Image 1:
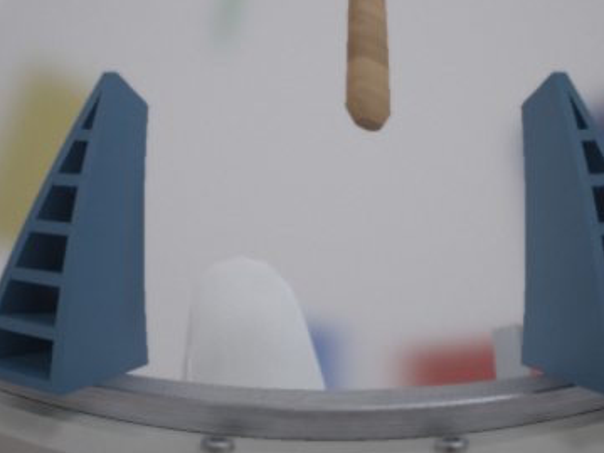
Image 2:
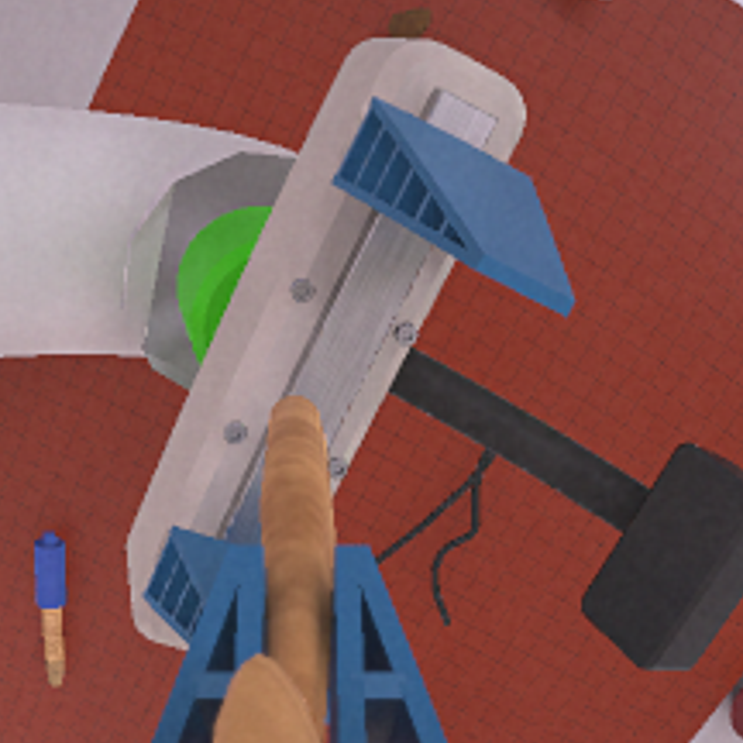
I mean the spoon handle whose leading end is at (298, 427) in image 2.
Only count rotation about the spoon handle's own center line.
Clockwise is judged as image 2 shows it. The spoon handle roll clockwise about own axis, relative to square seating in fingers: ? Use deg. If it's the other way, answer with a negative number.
-13.5
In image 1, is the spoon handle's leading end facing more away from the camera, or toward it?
toward
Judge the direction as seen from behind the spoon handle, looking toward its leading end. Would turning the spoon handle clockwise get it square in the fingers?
yes
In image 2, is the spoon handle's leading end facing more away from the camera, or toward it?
away
